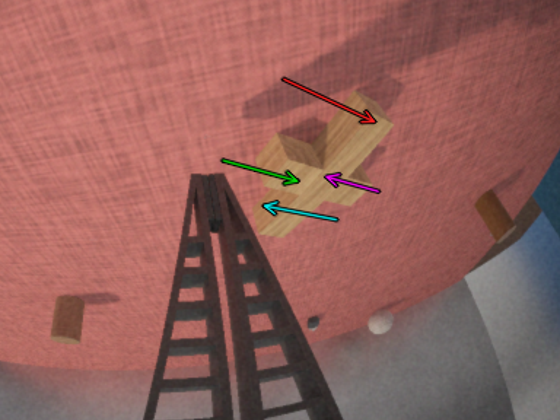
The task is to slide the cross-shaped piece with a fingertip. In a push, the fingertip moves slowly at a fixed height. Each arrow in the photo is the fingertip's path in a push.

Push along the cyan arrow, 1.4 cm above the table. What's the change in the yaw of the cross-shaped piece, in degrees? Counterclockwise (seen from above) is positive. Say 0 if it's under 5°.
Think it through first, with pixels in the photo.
The push goes from (336, 219) to (264, 205).
In the photo, it goes mostly left.
The center of mass is at (317, 173). Projected to the push's height, it's at (321, 180).
The push's line passes below the center of mass.
Pushing left, below the center of mass, turns it clockwise.
Answer: -40
